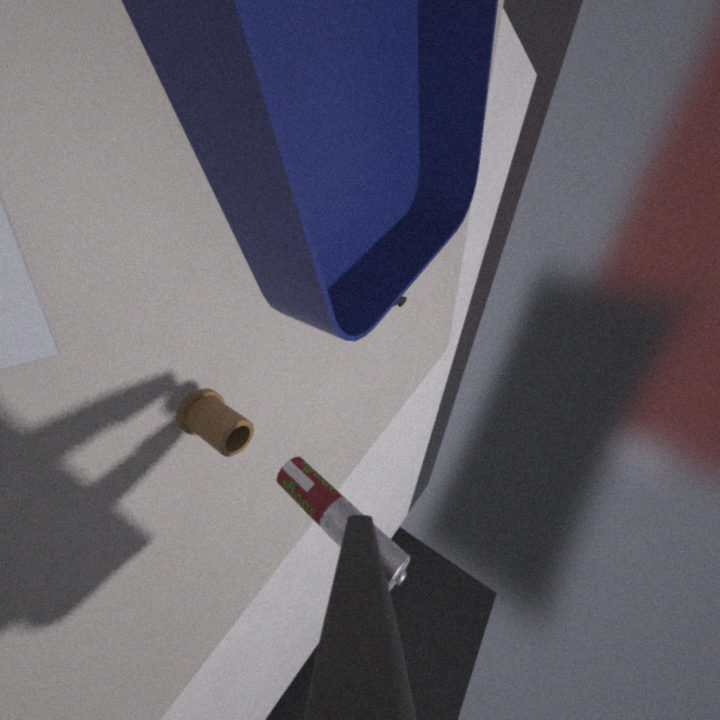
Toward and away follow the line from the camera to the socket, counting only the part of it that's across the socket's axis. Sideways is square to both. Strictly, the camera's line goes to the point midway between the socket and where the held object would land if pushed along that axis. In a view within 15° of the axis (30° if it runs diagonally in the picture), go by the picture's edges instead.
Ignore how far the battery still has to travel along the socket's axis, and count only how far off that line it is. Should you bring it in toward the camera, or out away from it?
Out away from it
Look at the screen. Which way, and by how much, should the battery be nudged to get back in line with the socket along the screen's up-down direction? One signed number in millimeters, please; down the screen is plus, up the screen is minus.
+1.7 mm
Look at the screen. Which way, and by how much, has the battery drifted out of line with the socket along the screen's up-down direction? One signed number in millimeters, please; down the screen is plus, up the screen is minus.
-1.7 mm
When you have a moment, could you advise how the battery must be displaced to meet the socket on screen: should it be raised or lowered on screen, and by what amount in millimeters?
Lowered, 1.7 mm
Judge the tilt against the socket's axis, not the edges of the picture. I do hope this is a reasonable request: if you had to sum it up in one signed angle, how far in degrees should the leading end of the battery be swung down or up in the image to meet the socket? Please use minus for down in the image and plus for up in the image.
-7°
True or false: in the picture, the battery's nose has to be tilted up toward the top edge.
False
